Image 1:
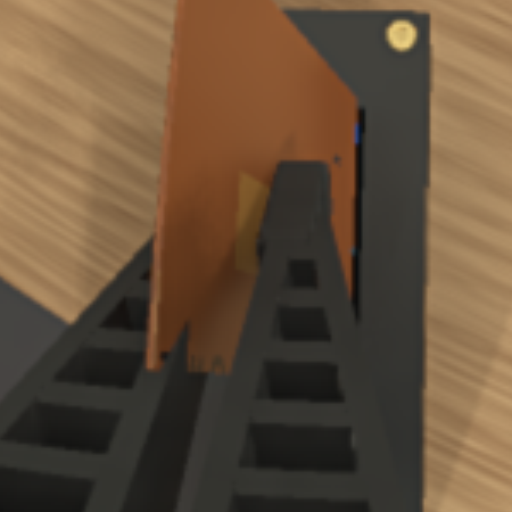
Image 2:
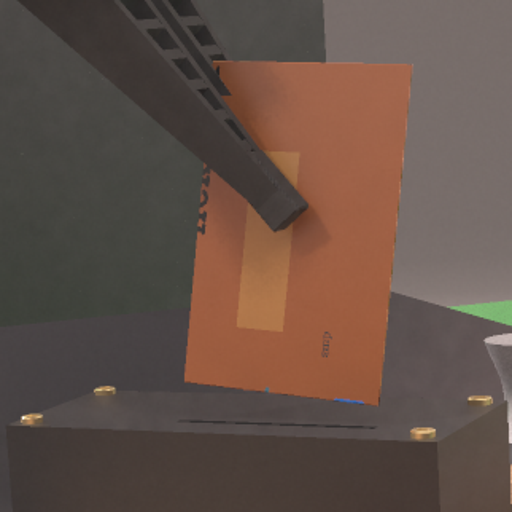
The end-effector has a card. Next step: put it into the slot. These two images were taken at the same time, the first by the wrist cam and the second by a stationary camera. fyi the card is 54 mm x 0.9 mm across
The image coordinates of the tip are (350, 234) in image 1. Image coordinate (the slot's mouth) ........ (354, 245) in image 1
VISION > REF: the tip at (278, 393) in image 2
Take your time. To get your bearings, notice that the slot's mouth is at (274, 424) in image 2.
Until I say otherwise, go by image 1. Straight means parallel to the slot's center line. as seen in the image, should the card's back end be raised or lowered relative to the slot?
it should be lowered.

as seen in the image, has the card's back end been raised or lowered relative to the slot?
it's been raised.

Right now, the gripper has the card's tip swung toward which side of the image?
Right

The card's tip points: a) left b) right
b

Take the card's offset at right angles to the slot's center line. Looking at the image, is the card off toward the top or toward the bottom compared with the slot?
It's off toward the top of the image.

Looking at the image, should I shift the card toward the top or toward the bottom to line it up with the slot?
Shift it toward the bottom of the image.
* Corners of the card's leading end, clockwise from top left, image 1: (352, 106), (357, 106), (349, 367), (345, 367)
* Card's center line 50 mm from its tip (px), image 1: (268, 186)
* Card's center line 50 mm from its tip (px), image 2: (296, 202)
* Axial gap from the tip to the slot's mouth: 8 mm
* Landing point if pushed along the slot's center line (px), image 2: (280, 424)
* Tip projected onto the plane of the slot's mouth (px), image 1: (354, 236)
